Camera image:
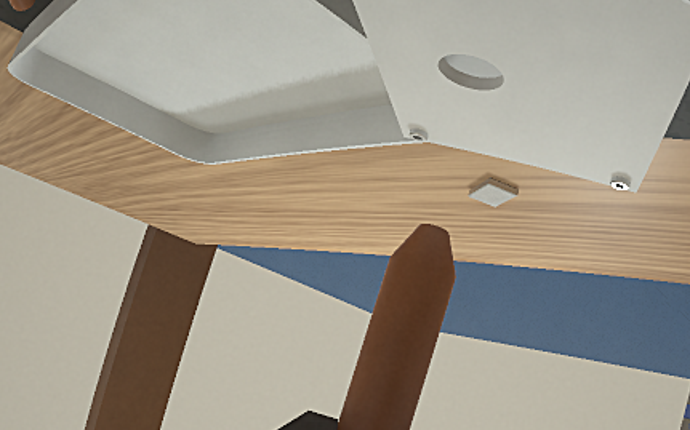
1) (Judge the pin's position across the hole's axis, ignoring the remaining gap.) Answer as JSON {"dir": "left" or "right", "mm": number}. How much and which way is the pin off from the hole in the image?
{"dir": "right", "mm": 1.8}
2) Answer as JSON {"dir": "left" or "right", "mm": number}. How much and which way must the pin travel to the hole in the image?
{"dir": "left", "mm": 1.8}
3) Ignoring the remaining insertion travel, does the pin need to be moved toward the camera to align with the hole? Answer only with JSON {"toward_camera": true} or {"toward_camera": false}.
{"toward_camera": false}
